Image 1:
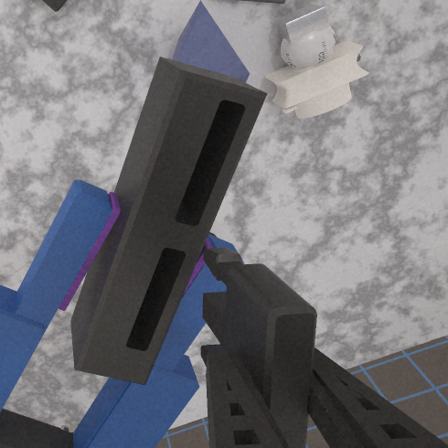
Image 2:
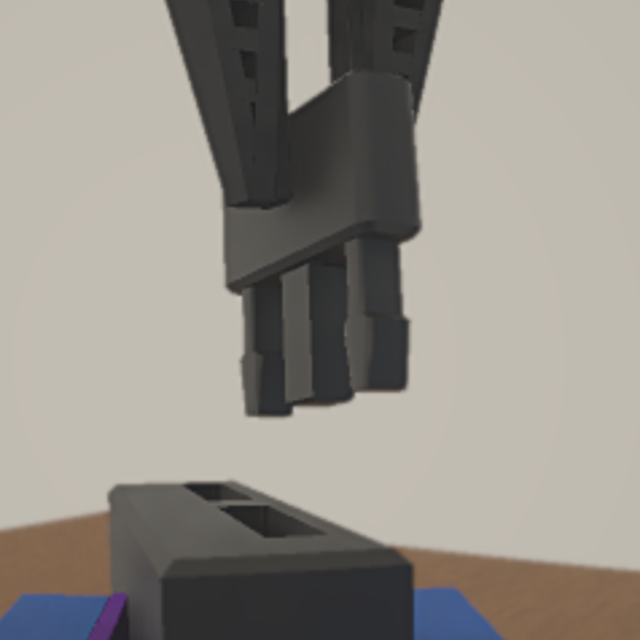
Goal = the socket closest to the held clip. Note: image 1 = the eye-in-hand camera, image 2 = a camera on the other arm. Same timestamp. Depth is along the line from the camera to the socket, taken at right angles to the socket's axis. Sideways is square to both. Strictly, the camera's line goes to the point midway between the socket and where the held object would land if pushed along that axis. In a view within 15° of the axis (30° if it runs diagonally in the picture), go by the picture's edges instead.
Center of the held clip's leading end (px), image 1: (213, 303)
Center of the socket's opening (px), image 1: (154, 301)
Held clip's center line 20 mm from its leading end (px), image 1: (247, 347)
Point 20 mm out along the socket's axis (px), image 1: (171, 347)
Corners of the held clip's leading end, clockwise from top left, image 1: (203, 248), (227, 246), (223, 355), (200, 356)
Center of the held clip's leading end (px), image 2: (320, 404)
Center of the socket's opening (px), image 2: (265, 519)
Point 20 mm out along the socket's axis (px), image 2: (261, 345)
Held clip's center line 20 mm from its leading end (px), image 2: (314, 250)
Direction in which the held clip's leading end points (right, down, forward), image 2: [0.03, 0.99, -0.16]
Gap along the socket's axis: 12.9 mm
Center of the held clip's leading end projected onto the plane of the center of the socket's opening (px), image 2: (322, 507)
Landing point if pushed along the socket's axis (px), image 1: (199, 276)

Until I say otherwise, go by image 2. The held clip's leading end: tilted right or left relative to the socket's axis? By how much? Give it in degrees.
1° right

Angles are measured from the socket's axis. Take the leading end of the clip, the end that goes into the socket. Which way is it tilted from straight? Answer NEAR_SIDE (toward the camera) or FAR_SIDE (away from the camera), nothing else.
NEAR_SIDE

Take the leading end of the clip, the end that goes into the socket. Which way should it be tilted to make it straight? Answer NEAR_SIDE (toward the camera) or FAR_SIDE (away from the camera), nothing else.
FAR_SIDE

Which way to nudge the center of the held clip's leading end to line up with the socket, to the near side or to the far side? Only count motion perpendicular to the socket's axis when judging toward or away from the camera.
Near side

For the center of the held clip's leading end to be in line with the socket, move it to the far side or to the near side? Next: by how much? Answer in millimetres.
12.6 mm to the near side

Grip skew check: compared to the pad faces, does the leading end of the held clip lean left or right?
Left

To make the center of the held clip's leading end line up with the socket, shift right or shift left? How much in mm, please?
6.9 mm left

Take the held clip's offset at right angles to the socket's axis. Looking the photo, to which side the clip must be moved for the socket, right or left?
Left

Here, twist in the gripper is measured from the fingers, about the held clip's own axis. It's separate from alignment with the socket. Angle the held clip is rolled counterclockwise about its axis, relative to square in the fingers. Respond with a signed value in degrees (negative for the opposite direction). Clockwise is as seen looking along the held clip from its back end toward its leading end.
0

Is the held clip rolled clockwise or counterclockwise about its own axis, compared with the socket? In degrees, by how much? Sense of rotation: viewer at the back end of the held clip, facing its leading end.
17° counterclockwise

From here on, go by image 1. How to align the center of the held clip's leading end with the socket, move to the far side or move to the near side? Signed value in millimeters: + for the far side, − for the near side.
+2.4

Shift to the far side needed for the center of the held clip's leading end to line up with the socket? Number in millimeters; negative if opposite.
+2.4

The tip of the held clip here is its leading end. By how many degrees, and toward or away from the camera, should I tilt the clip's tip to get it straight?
5 degrees, toward the camera.

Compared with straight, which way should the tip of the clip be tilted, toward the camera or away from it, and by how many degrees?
Toward the camera, 5°
